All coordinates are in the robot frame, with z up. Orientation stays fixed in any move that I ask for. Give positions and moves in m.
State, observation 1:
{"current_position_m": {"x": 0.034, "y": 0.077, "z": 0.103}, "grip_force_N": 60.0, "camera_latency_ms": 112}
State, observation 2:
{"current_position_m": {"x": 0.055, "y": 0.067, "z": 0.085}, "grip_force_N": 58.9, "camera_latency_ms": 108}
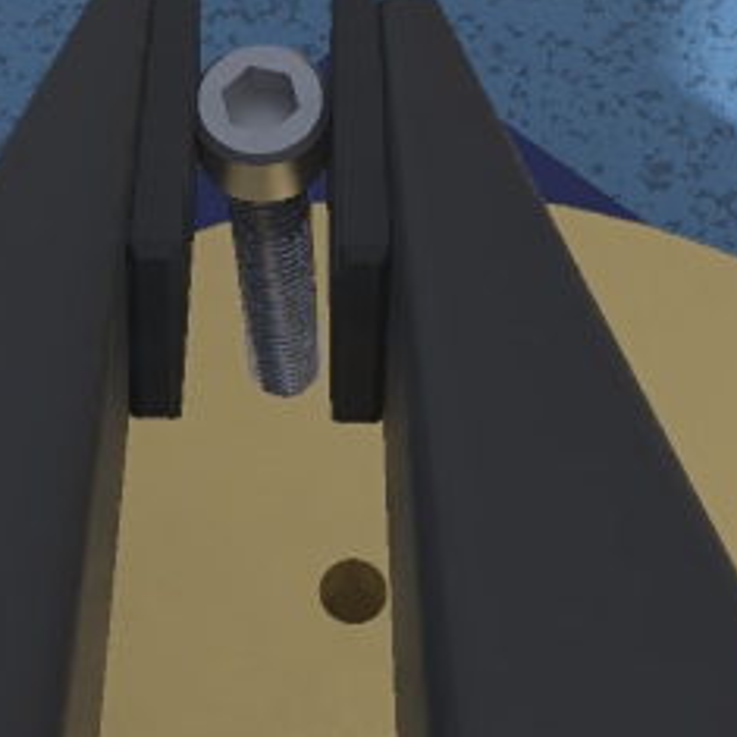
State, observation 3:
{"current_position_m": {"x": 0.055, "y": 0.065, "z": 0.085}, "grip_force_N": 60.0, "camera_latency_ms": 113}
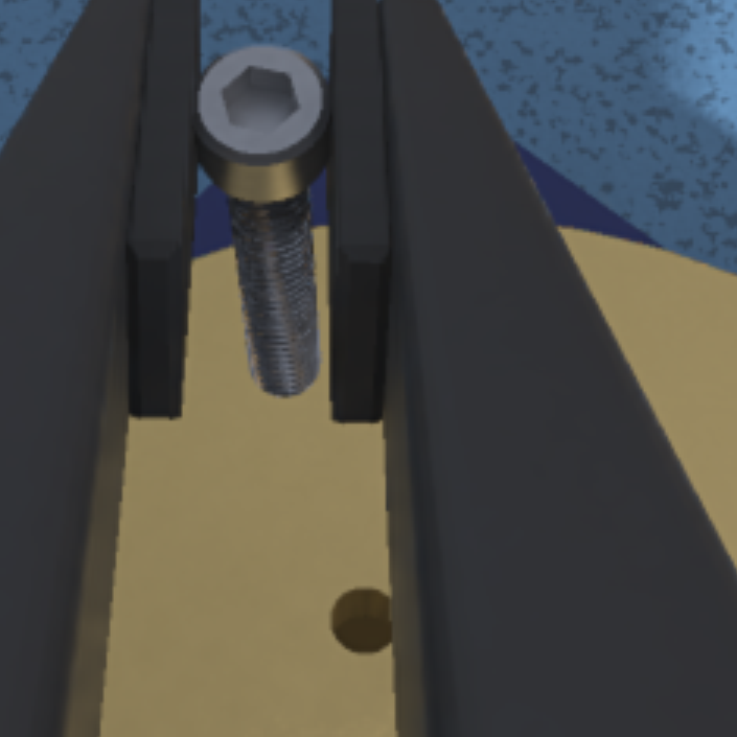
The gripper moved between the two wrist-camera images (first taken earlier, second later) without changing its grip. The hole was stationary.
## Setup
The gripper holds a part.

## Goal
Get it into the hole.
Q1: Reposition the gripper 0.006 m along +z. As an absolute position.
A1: {"x": 0.055, "y": 0.065, "z": 0.091}
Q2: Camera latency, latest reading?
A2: 113 ms
